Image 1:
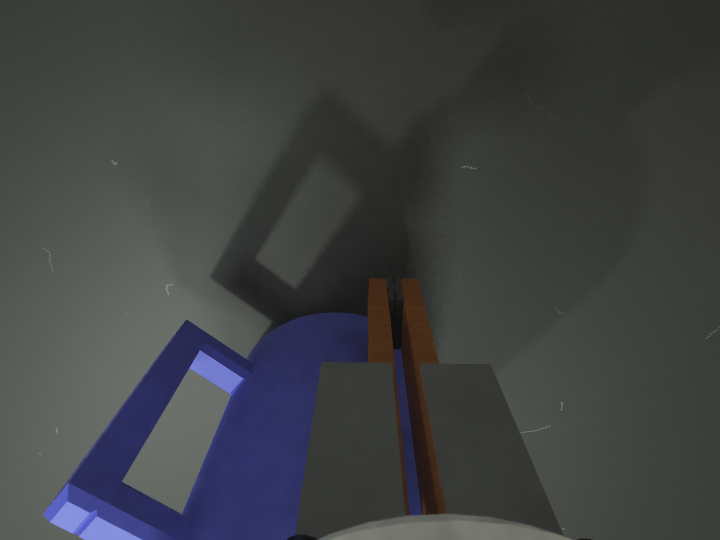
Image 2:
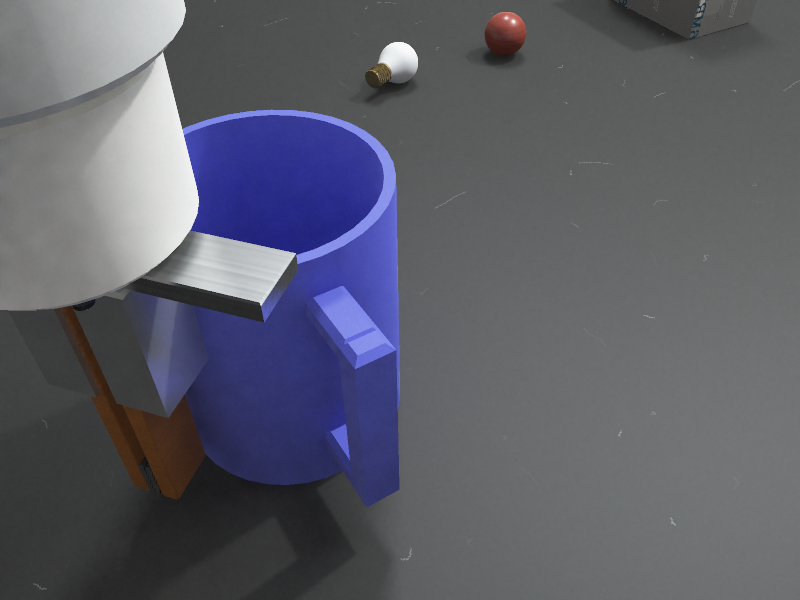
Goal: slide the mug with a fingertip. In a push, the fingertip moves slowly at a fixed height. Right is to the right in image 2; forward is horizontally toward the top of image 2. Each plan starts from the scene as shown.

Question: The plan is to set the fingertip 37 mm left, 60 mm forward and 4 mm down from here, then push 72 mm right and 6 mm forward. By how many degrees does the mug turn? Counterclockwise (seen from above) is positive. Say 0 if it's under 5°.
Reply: -32

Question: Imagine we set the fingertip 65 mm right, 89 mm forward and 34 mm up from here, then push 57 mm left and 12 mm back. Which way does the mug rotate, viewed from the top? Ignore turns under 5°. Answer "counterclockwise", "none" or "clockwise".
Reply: counterclockwise

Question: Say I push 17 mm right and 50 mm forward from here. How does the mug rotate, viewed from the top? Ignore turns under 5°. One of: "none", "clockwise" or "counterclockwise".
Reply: clockwise

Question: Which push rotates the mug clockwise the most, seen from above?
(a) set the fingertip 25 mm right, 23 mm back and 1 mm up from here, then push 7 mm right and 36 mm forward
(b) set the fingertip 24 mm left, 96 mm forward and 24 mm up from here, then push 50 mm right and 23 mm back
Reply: (b)

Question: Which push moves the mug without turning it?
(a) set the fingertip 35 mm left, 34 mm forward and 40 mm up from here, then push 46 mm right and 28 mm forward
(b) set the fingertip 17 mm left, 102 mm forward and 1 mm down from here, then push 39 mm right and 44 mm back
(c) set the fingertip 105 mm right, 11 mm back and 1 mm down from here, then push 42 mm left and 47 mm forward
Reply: (b)
